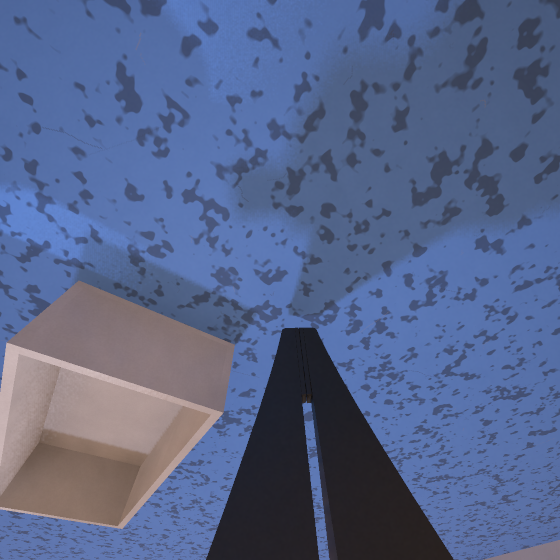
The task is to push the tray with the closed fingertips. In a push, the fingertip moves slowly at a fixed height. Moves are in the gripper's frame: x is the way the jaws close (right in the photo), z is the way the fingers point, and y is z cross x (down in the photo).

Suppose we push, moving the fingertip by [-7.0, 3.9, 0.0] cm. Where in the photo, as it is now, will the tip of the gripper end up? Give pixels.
[175, 385]

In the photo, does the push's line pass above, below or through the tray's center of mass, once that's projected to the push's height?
Through it

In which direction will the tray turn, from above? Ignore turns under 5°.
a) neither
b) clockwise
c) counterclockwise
a
